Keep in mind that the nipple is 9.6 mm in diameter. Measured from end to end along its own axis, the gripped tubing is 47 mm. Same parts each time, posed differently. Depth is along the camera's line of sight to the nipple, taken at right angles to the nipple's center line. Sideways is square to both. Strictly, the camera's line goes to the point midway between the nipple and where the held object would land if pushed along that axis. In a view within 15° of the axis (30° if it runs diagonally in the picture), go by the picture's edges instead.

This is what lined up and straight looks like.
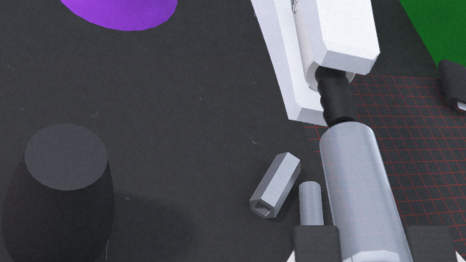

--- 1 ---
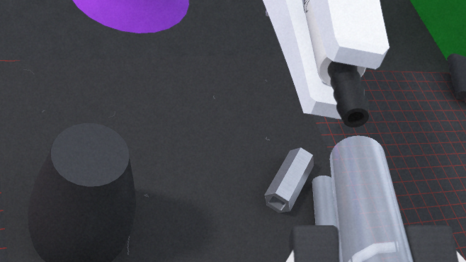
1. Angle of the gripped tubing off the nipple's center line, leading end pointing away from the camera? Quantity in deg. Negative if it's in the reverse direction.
+12.8
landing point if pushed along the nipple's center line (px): (348, 122)
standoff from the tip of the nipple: 14.5 mm

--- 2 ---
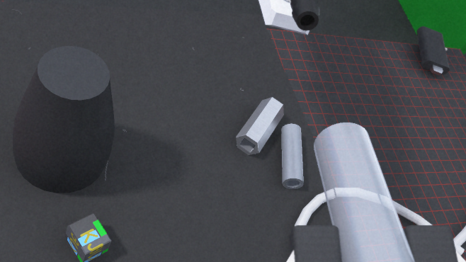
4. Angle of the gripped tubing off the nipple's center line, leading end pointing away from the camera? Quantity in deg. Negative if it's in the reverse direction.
+0.8
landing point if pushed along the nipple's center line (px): (317, 31)
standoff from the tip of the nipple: 54.1 mm

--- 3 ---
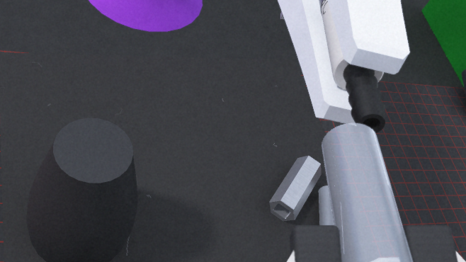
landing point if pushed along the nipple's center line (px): (345, 124)
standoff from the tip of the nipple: 7.7 mm

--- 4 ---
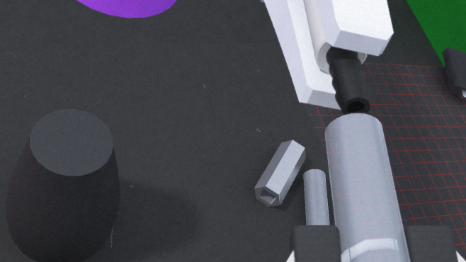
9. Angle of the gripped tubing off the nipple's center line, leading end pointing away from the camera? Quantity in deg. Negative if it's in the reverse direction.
-6.5
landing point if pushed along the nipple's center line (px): (347, 110)
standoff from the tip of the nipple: 8.1 mm

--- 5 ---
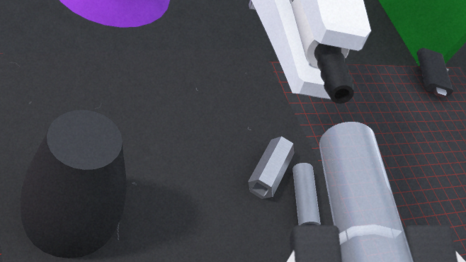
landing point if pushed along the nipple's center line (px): (326, 75)
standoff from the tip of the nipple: 29.5 mm

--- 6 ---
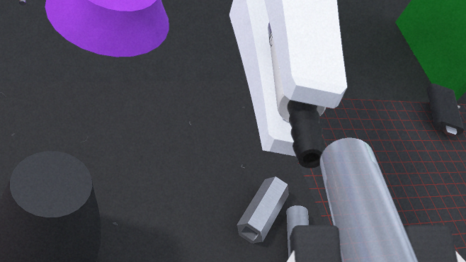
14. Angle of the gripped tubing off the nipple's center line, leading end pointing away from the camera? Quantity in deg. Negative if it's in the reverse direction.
+10.9
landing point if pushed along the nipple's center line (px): (344, 150)
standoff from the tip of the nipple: 3.8 mm
